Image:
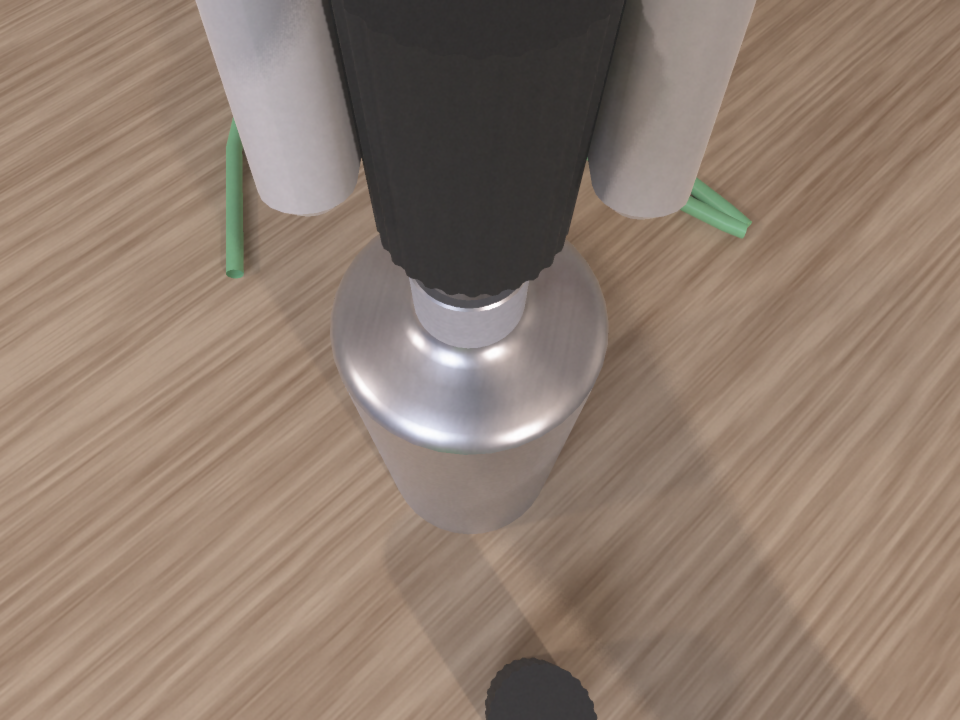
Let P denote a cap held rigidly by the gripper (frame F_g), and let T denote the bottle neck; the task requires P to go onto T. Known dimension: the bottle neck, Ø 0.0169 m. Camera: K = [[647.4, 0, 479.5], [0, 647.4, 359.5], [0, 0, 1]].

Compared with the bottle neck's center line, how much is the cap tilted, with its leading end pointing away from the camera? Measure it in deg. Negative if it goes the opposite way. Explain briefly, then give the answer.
If it were straight, the cap would be seen about 35° from end-on
It's seen about 37° from end-on
Its back end leans 37 - 35 = 2° farther from the camera, so its leading end points closer to the camera
Answer: -2
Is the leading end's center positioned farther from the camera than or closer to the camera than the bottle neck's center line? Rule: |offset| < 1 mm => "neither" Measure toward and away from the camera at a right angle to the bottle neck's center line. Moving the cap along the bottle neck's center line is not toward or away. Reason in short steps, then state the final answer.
Leading end at [473, 212], bottle neck at [469, 254]
Gap along the axis ≈ 12.0 mm
Pushed straight on, it lands at [472, 266]
Its miss has a component of 11.9 px closer to the camera
Scale that way ≈ 6.49 px/mm
Offset = 11.9 / 6.49 = 1.8 mm
Answer: closer
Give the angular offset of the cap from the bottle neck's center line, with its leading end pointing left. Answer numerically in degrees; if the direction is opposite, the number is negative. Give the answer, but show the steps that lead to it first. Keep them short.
Leading end at [473, 212]
20 mm back along its center line: [475, 71]
If it were straight, that would be at [473, 75]
The difference has a component of 2.1 px right
At about 11.49 px/mm, that's 2.1 / 11.49 = 0.2 mm
Its back end leans asin(0.2 / 20) = 1° that way, so its leading end points left
Answer: +1
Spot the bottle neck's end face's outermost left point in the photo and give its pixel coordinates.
[406, 254]
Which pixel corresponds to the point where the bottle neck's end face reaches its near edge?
[469, 310]
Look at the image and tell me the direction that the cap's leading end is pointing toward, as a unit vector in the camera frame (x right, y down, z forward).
[-0.02, 0.40, 0.91]
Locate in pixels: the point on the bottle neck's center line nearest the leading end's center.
[468, 199]
